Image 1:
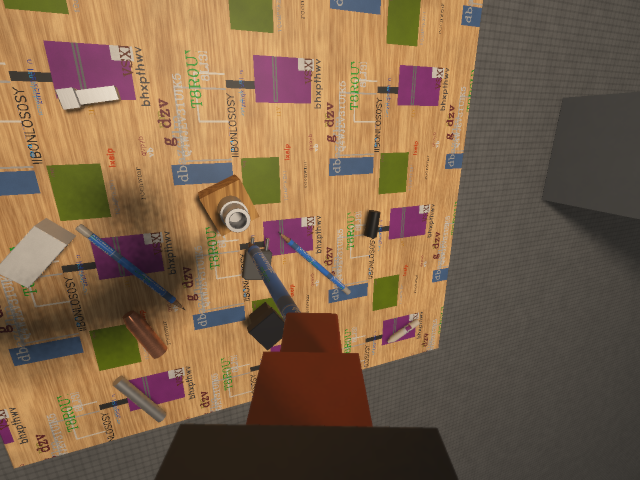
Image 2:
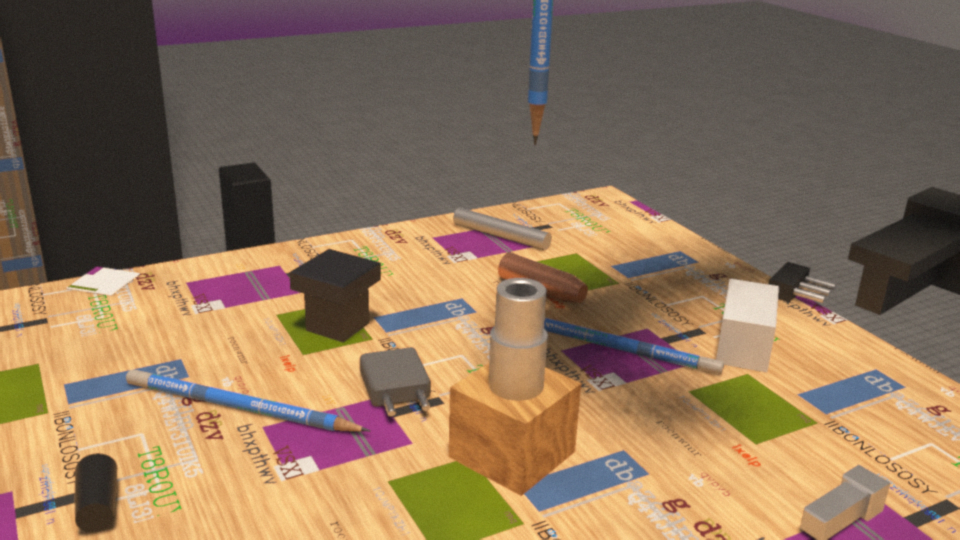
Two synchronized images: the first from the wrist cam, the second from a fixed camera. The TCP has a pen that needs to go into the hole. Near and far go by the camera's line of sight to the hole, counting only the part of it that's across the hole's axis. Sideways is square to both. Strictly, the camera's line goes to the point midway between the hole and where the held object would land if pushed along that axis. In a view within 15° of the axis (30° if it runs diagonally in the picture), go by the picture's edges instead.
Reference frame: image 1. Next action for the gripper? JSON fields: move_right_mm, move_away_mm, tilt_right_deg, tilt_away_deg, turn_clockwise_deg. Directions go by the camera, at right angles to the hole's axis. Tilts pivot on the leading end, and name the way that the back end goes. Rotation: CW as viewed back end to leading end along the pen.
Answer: {"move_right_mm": 1.2, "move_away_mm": 2.2, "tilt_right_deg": 0, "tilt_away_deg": 0, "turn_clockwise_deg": 0}
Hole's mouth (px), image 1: [238, 220]
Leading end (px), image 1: [249, 242]
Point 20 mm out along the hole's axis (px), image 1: [241, 226]
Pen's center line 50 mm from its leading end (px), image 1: [263, 267]
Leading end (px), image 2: [535, 145]
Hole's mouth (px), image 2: [521, 288]
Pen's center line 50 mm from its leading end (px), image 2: [541, 30]
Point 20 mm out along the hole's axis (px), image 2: [523, 250]
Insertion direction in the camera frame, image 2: [-0.03, 0.90, 0.43]
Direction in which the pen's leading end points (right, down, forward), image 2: [-0.03, 0.90, 0.44]
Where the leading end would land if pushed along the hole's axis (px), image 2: [526, 289]
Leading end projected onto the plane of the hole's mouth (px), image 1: [235, 219]

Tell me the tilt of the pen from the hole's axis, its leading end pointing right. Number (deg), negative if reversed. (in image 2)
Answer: 0
